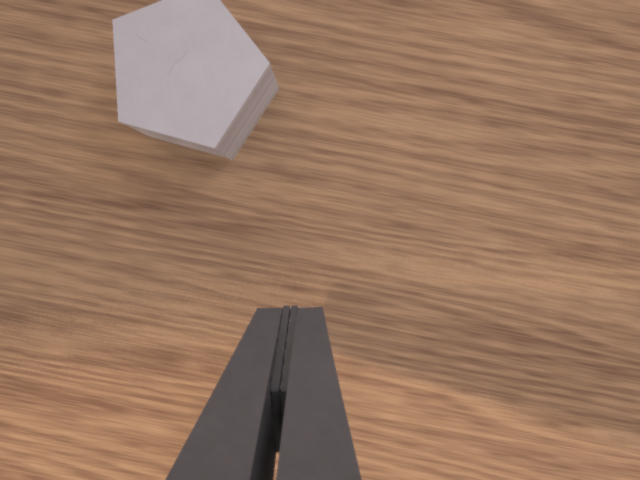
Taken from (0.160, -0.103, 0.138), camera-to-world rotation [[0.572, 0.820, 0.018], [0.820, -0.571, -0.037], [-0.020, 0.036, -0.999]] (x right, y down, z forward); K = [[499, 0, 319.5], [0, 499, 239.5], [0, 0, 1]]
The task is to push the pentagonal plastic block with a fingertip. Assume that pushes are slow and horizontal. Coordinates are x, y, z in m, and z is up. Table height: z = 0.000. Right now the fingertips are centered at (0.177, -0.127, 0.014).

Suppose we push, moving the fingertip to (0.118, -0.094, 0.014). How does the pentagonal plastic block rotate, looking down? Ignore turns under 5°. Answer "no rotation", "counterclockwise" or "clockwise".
counterclockwise
